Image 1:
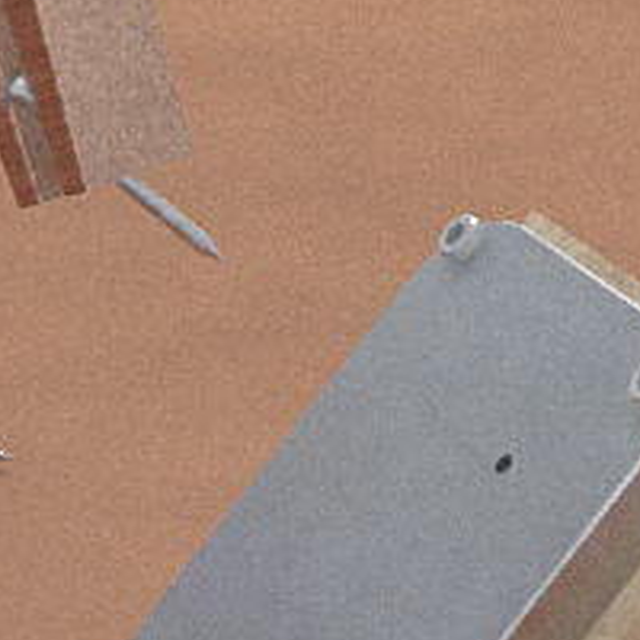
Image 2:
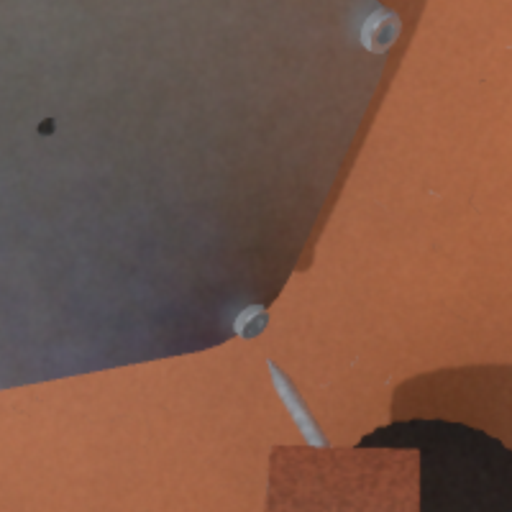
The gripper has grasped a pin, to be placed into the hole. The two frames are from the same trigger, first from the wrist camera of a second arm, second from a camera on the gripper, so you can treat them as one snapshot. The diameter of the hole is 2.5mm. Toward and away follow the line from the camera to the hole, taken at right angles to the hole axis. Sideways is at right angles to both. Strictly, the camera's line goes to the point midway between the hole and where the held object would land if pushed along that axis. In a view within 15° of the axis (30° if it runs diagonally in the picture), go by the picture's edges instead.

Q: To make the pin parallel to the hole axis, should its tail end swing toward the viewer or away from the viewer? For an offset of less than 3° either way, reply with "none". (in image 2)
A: Toward

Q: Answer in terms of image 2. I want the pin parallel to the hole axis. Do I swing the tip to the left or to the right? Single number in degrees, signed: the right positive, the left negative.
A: -11
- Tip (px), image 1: [224, 261]
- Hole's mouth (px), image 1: [503, 464]
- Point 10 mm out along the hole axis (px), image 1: [438, 415]
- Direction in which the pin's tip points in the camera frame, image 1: [0.73, 0.62, 0.28]
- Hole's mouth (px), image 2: [47, 126]
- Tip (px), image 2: [268, 359]
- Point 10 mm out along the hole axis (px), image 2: [95, 179]
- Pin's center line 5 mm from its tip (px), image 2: [293, 400]
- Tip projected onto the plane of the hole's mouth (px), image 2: [51, 125]
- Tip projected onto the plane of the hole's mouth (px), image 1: [501, 468]
